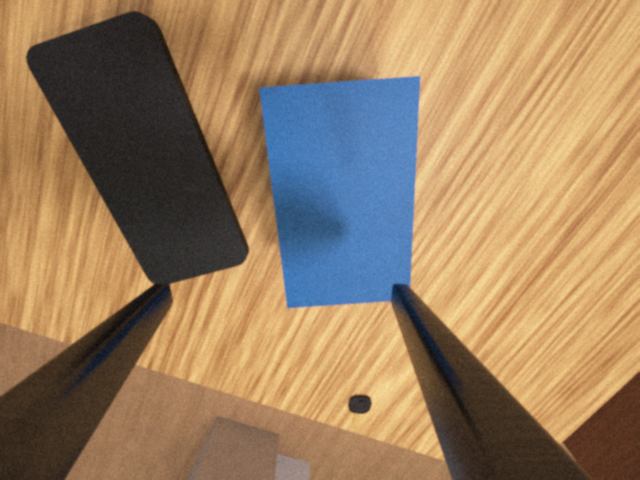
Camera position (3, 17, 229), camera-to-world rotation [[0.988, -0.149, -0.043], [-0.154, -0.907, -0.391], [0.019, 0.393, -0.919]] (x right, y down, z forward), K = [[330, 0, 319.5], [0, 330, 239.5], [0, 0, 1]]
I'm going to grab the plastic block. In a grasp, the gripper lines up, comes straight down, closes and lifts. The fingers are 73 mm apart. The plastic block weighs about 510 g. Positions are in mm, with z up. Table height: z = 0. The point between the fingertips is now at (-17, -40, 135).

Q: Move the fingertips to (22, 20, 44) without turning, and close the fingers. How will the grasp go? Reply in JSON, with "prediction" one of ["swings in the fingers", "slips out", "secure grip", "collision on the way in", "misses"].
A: {"prediction": "collision on the way in"}

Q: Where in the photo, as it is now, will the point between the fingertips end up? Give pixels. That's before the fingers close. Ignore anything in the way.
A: (350, 87)

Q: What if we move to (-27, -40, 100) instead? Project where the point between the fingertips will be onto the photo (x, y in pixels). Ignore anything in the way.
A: (265, 252)

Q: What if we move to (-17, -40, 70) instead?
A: (293, 225)

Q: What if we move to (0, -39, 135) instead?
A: (332, 283)

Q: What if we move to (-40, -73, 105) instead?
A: (254, 325)
